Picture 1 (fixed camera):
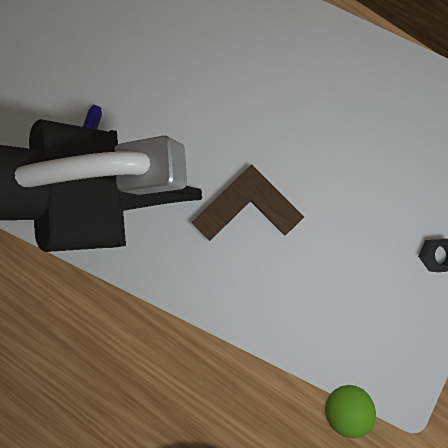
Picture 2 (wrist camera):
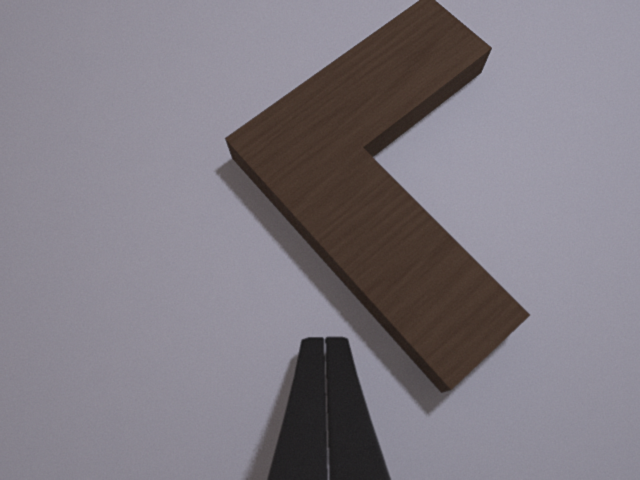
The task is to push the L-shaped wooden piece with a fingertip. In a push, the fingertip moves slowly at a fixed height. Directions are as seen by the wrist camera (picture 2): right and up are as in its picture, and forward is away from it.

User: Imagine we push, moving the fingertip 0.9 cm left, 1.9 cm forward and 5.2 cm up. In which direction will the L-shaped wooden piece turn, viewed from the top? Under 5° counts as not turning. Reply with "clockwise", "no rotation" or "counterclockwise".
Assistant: clockwise

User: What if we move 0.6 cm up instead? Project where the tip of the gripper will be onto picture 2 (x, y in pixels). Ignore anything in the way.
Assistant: (324, 321)

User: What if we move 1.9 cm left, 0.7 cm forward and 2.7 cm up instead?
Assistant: (250, 234)
